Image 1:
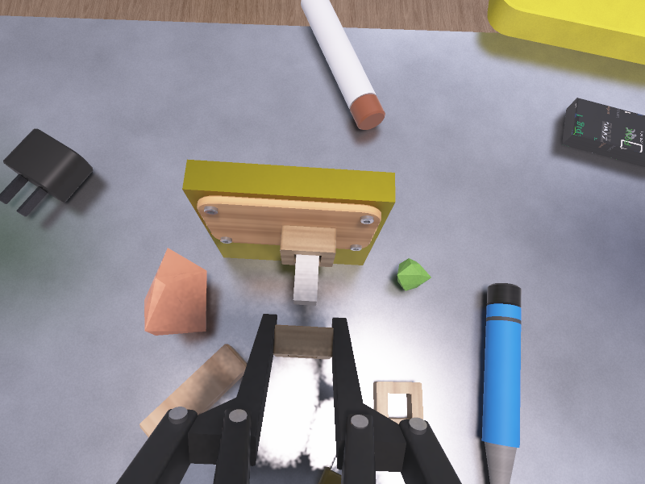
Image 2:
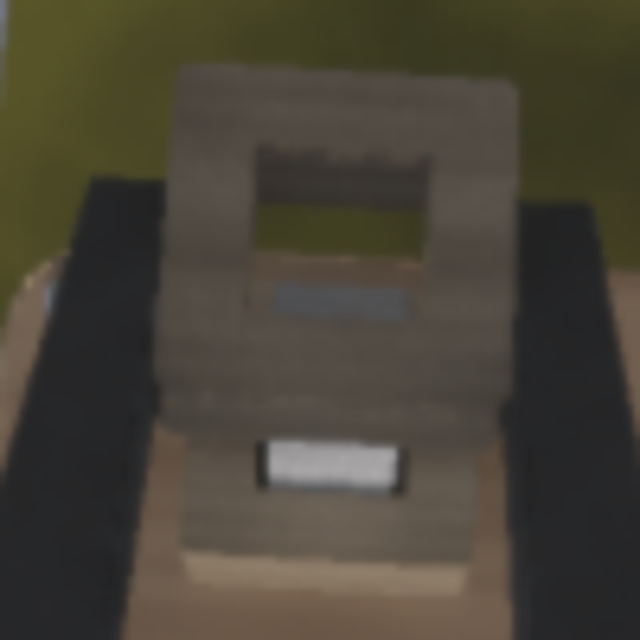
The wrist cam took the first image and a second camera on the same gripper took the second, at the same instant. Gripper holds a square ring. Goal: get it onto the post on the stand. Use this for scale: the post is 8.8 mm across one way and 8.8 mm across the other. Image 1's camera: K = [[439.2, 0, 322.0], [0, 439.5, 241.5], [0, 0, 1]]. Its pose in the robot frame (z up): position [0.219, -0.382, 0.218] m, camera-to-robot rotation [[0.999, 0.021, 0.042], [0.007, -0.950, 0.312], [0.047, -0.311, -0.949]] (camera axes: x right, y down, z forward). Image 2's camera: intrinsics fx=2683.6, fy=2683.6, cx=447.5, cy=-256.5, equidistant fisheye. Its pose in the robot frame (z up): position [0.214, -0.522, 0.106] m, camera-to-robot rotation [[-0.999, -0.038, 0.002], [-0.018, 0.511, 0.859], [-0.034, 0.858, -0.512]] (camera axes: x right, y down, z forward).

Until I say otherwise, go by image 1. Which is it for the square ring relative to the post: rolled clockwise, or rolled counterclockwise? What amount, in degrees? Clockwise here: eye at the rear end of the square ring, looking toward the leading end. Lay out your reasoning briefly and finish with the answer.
Across its leading end, its midline runs from (276, 327) to (331, 330)
Matched to the post, that would run from (276, 327) to (331, 330)
So it's rolled about 0°
=> 0°
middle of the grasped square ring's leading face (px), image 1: (304, 329)
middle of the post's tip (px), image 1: (304, 302)
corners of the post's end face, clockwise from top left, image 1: (293, 300), (316, 301), (316, 305), (293, 304)
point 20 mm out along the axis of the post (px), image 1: (301, 357)
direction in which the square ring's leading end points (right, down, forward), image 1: [0.05, -0.95, 0.31]
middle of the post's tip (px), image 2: (337, 348)
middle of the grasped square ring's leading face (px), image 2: (336, 287)
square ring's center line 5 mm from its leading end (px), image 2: (338, 259)
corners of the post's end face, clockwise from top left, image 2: (275, 281), (407, 289), (401, 415), (267, 407)
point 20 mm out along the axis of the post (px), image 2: (344, 245)
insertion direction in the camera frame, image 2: [-0.06, 0.51, 0.86]
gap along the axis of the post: 9.9 mm
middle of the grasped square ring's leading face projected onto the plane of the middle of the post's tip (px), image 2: (333, 335)
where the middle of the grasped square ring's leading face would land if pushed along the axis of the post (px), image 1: (305, 303)
